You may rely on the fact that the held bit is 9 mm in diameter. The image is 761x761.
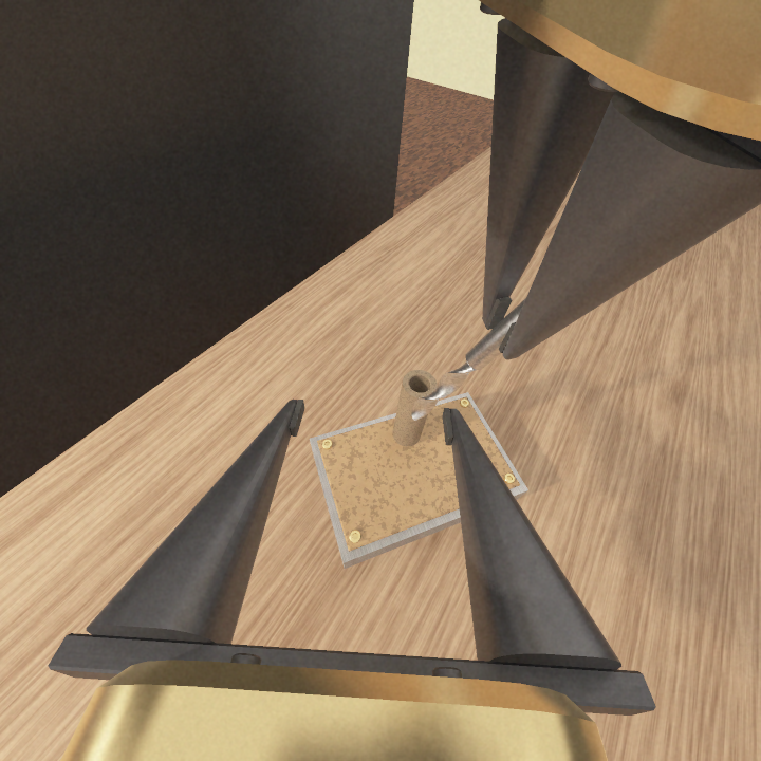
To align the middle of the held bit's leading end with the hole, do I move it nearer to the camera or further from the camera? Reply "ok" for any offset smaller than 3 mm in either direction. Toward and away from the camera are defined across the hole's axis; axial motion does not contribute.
further

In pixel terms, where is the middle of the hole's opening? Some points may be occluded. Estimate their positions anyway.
[419, 383]

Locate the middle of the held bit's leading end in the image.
[415, 412]

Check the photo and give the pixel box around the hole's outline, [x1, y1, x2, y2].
[409, 375, 430, 392]

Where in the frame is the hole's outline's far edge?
[422, 375]

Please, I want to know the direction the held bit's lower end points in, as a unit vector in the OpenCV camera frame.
[-0.44, 0.52, 0.73]

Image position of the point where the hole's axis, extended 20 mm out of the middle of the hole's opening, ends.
[426, 359]

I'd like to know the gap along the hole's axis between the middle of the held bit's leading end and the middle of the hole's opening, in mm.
1

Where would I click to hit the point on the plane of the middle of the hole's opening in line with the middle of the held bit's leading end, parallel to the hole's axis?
[414, 414]

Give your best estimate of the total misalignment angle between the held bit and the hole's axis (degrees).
22
